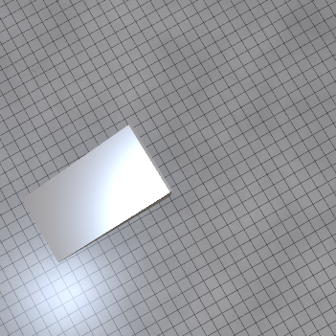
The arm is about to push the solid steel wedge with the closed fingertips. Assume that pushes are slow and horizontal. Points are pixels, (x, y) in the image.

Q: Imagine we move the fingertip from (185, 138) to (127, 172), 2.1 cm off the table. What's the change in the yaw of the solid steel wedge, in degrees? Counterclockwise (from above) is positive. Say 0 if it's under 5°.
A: 0

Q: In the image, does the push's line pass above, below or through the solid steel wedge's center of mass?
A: Through it

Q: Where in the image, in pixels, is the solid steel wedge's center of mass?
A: (109, 187)
